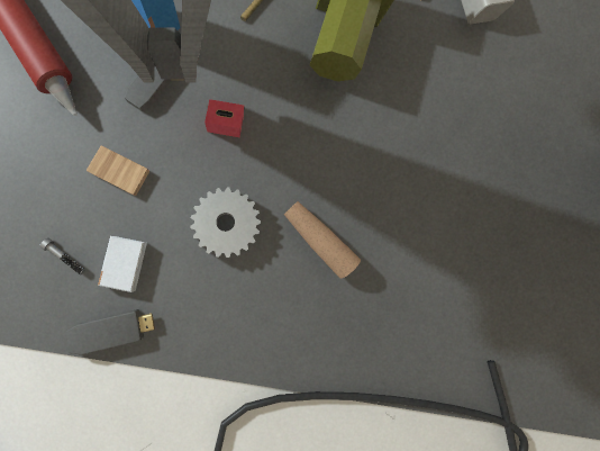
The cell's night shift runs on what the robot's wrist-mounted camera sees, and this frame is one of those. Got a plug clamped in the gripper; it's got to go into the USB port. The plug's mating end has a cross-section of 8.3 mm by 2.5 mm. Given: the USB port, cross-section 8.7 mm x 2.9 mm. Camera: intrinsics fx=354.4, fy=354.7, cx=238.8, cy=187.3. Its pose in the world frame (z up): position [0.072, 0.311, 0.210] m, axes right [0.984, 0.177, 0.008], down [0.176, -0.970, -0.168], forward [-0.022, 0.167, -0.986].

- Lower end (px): (177, 78)
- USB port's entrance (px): (224, 113)
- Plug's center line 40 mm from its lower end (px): (163, 37)
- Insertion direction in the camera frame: [-0.01, 0.17, 0.99]
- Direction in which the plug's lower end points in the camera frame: [-0.02, 0.13, 0.99]
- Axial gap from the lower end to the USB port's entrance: 0.2 mm
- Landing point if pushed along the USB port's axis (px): (177, 78)
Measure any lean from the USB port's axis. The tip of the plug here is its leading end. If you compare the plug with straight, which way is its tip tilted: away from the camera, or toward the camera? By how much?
Away from the camera, 2 degrees
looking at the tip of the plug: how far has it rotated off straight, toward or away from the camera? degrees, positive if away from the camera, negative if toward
+2°
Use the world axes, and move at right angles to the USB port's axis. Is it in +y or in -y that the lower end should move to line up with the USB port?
-y
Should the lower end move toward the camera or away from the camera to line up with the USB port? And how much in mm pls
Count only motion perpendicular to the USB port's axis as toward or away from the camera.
Toward, 25.1 mm
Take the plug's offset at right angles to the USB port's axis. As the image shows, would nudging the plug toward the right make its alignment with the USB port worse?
No
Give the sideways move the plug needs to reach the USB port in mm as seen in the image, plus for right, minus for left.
+20.3 mm
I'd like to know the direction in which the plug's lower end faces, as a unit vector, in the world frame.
[-0.02, 0.03, -1.00]
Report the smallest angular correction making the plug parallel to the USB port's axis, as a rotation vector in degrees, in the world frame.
[-2, -1, 0]
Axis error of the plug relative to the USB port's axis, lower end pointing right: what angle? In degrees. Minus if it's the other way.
0
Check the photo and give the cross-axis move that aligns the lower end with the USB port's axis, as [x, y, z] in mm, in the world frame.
[28.6, -14.9, 0.0]
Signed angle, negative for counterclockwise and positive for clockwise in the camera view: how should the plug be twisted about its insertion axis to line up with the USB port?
10°
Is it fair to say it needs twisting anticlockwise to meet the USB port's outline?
No
